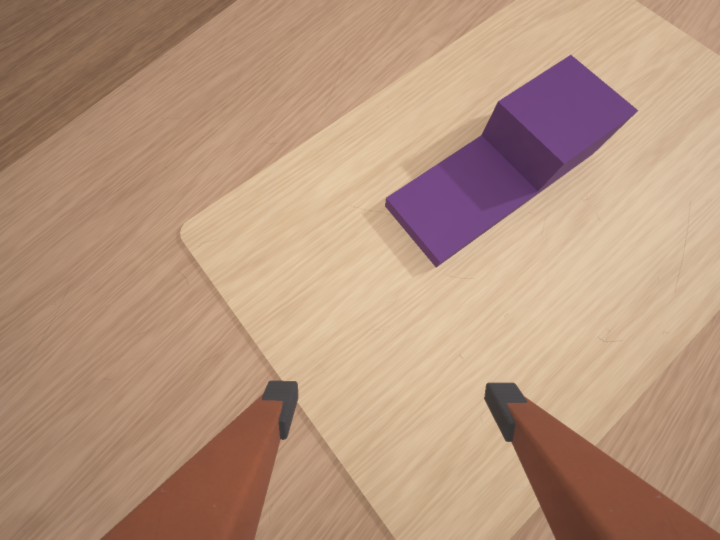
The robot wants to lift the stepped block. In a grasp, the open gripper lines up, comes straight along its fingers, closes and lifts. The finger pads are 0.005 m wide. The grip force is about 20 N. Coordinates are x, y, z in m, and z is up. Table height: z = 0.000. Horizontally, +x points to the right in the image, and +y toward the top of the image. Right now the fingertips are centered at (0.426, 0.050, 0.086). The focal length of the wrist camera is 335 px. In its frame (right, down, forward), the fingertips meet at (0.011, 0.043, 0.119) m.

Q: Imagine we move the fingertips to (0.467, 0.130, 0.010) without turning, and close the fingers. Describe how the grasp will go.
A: It slips out of the fingers as they lift.

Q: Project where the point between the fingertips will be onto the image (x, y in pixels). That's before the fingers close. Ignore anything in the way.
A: (441, 253)
